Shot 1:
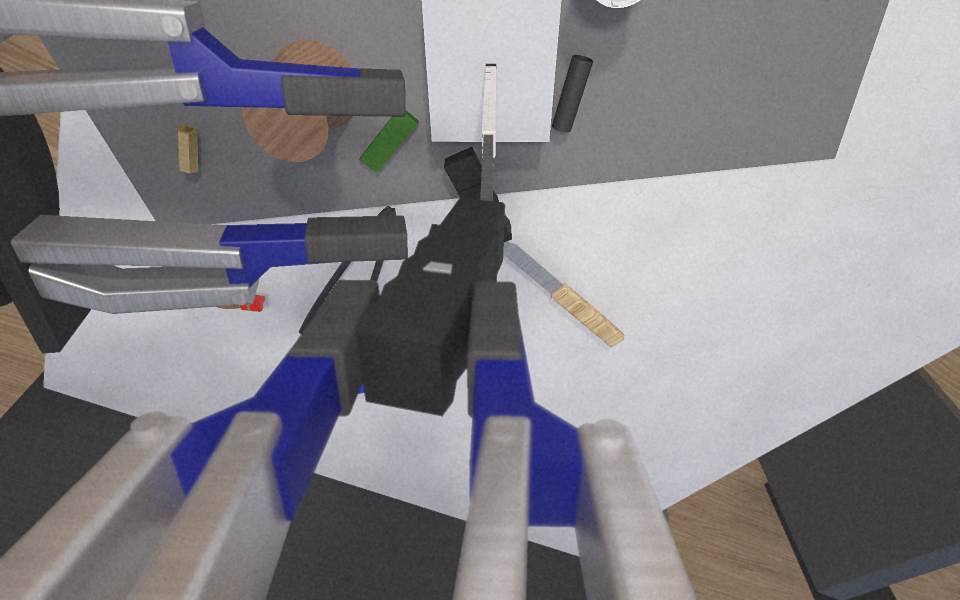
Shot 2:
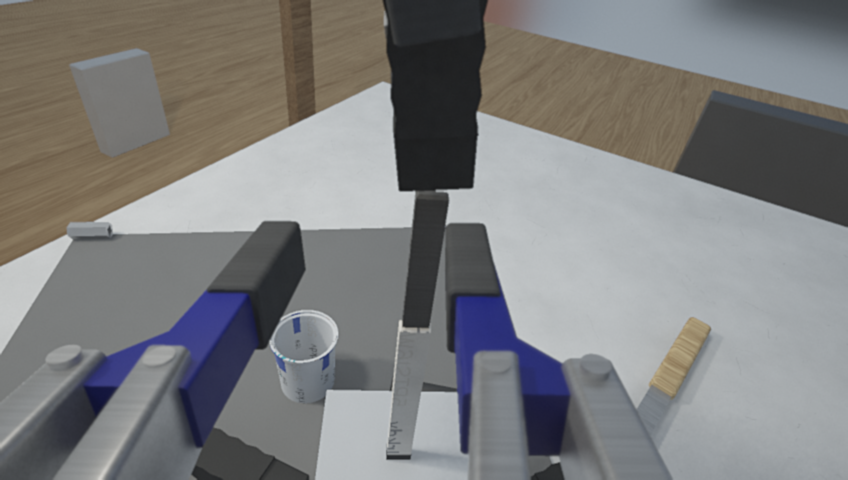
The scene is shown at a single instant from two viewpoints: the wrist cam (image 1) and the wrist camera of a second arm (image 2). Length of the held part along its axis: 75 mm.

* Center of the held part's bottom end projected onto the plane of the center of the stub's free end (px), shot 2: x=431, y=195
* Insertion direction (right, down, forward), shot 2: [-0.10, 0.78, 0.62]
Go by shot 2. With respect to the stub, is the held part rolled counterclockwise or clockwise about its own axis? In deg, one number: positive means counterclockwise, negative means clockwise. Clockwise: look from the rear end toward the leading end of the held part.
0
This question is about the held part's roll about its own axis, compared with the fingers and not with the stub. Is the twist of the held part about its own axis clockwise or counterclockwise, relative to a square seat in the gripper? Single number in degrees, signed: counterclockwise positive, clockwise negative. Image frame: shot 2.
-1
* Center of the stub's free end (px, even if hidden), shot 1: x=486, y=219
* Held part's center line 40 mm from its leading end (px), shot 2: x=433, y=47
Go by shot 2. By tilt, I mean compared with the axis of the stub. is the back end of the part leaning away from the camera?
no
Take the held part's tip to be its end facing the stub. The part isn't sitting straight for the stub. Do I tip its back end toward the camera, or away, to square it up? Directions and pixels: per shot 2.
Away
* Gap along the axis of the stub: 8.2 mm
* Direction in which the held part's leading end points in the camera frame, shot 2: [0.02, 0.63, 0.78]
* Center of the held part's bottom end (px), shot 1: x=481, y=231
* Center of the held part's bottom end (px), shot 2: x=434, y=172
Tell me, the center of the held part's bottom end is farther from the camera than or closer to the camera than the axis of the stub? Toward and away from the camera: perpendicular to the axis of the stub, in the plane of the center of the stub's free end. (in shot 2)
Closer
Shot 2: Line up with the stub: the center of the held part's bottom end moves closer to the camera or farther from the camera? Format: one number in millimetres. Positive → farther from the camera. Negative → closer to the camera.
1.6
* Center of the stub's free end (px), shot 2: x=432, y=192
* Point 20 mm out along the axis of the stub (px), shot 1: x=485, y=252
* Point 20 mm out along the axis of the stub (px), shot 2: x=440, y=134
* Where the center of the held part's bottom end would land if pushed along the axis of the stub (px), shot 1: x=481, y=218
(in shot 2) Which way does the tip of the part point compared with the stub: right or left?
Right
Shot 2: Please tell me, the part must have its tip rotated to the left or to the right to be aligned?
To the left.
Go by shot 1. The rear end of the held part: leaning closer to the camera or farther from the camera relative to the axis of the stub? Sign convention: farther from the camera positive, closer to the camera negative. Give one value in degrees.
-7
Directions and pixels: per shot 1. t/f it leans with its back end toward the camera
true
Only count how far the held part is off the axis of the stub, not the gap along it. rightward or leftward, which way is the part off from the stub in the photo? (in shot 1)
leftward
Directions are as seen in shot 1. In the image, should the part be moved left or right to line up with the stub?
Right
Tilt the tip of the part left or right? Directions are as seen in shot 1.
Left
